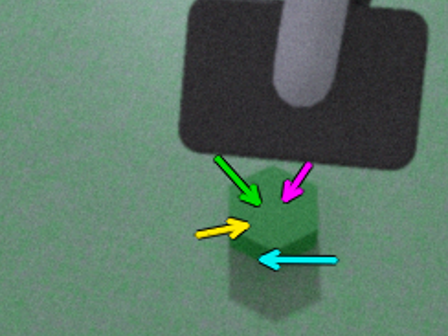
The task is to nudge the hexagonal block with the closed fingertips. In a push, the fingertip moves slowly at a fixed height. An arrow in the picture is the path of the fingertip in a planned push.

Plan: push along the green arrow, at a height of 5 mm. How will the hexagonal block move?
It slides along with almost no turn.
